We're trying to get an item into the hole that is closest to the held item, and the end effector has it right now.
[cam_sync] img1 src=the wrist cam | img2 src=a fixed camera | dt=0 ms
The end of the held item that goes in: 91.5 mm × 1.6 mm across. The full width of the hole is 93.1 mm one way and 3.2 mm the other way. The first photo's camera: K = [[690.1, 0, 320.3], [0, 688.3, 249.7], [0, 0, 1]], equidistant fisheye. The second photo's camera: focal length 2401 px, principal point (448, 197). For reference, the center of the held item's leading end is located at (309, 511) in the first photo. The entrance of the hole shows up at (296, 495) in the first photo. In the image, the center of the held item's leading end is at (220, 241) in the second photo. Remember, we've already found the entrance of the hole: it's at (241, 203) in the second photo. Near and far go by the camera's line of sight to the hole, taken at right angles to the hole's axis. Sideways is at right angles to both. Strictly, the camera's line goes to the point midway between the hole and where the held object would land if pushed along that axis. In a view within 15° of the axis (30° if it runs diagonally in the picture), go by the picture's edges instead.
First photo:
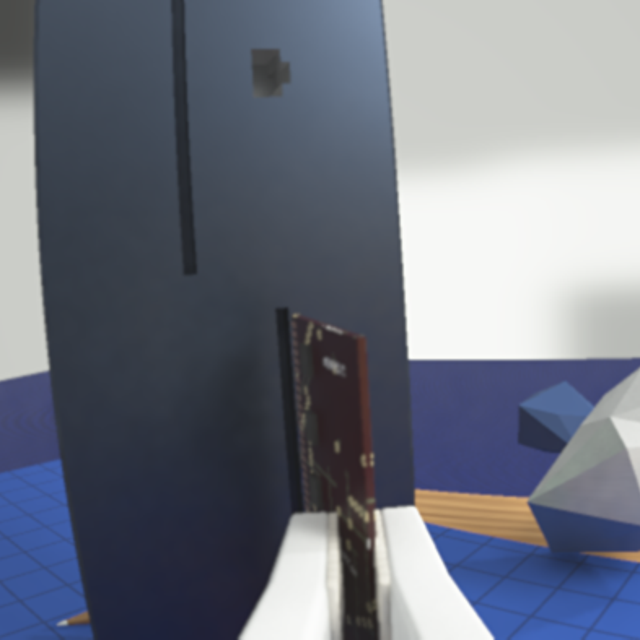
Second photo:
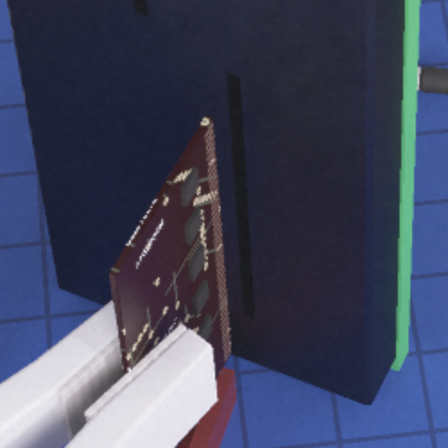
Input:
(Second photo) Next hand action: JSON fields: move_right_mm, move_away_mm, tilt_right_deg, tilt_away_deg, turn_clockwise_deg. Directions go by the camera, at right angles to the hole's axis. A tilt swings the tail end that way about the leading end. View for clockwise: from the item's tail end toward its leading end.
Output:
{"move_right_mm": -0.1, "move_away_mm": 0.2, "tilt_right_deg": 0, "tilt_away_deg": 0, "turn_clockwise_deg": 0}
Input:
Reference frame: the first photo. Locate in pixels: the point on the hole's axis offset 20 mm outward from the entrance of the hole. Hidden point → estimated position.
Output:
(318, 525)
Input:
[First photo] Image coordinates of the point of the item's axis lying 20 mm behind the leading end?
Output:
(335, 544)
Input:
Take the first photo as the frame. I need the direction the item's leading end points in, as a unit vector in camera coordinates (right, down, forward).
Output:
[-0.28, 0.01, 0.96]
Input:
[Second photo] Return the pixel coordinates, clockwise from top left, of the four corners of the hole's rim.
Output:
(226, 74), (239, 79), (254, 316), (242, 311)
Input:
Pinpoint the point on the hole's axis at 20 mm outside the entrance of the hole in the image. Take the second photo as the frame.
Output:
(202, 271)
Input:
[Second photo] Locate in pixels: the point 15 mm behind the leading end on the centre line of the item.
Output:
(189, 292)
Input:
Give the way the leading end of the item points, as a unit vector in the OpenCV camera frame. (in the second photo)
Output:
[0.39, -0.74, 0.55]
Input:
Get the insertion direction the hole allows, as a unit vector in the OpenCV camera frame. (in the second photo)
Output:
[0.39, -0.74, 0.55]
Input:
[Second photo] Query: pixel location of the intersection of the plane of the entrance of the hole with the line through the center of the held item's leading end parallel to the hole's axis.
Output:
(242, 203)
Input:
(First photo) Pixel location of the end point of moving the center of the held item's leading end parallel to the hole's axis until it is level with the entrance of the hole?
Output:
(296, 495)
